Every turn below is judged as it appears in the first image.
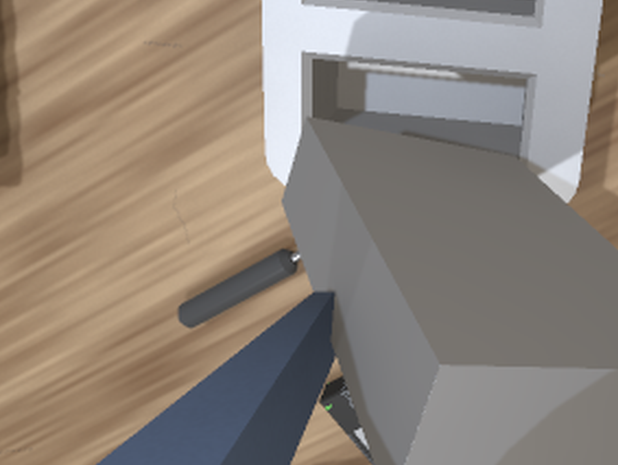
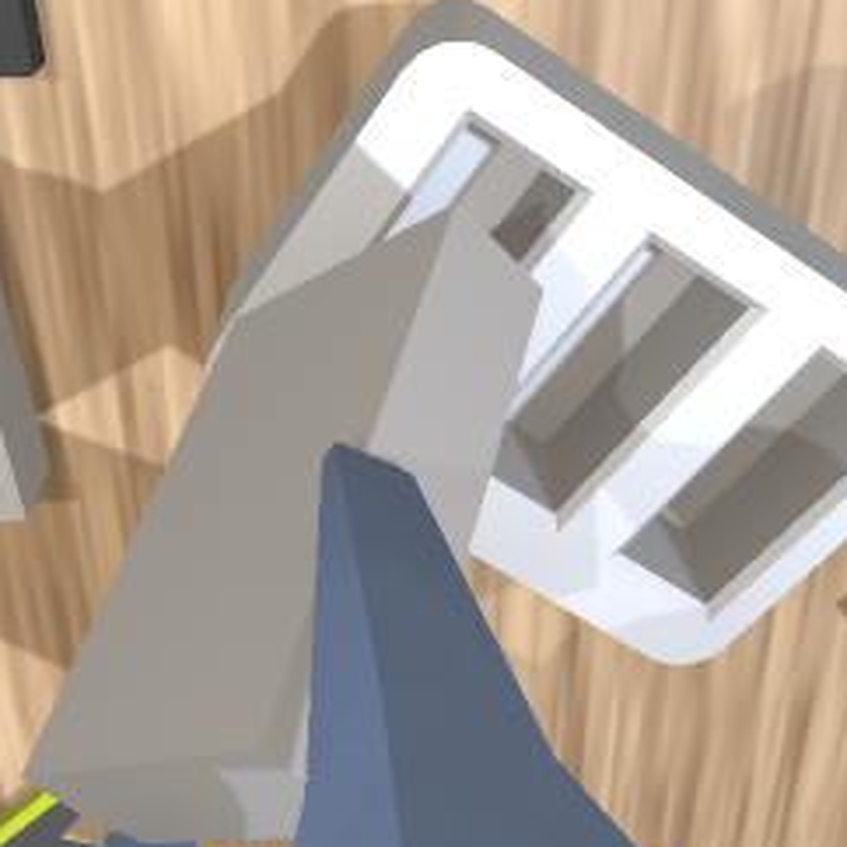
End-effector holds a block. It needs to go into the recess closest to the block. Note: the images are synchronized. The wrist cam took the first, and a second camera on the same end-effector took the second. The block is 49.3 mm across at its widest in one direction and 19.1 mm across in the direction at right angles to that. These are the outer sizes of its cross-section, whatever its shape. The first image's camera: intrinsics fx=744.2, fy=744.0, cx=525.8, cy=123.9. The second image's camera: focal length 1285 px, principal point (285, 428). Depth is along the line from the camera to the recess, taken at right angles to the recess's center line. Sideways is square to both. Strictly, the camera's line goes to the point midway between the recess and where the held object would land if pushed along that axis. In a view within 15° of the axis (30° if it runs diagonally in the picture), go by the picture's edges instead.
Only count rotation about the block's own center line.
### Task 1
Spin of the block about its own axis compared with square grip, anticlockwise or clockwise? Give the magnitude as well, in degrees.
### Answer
21° clockwise
